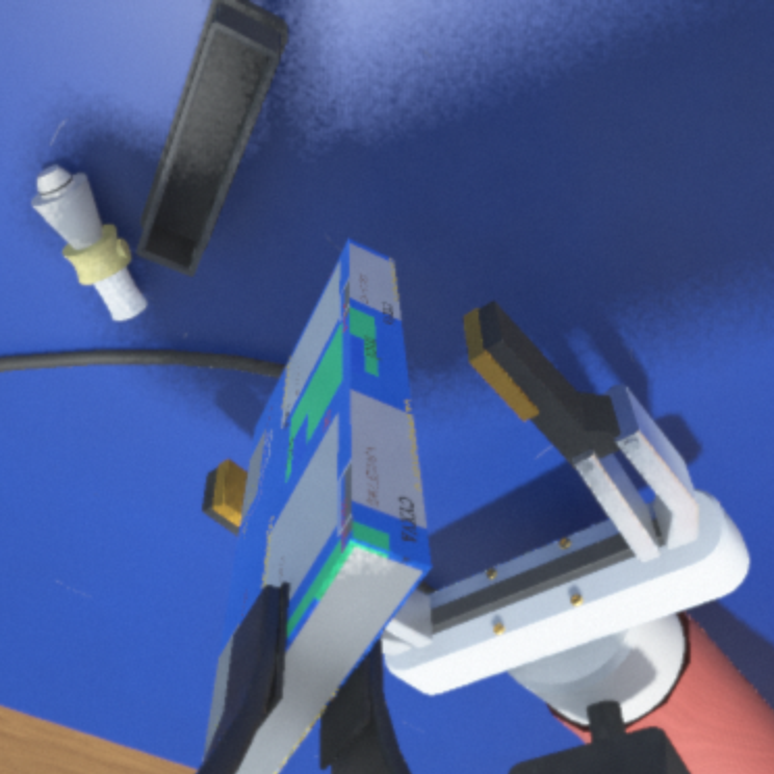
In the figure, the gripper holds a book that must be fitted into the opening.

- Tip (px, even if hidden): (319, 349)
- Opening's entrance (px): (202, 162)
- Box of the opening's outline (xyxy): [143, 32, 269, 269]
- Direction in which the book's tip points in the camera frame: [0.00, -0.61, 0.79]
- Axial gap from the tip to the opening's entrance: 39.1 mm
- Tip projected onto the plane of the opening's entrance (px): (318, 283)
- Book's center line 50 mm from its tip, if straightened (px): (320, 459)
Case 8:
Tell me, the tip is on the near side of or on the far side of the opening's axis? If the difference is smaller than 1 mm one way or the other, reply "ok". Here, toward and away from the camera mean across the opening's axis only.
Far side
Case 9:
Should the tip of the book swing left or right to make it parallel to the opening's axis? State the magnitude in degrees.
Left, 2 degrees
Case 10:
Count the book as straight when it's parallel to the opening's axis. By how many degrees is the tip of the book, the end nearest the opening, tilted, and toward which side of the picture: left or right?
2° to the right
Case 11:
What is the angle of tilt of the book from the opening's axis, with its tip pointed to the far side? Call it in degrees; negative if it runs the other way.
5
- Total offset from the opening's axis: 52.1 mm
